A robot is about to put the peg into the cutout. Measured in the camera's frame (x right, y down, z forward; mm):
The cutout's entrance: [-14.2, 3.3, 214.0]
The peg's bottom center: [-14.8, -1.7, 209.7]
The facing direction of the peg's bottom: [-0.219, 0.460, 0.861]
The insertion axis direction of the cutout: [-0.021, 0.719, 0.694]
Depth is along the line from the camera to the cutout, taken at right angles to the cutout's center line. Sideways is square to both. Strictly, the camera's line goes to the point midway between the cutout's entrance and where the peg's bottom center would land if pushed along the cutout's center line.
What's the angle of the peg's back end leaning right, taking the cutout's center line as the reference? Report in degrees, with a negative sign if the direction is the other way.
10
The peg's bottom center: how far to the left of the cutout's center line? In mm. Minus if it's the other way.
0.6
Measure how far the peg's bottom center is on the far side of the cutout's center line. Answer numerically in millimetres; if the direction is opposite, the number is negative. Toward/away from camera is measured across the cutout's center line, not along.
0.5
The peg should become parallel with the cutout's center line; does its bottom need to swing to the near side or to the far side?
Near side
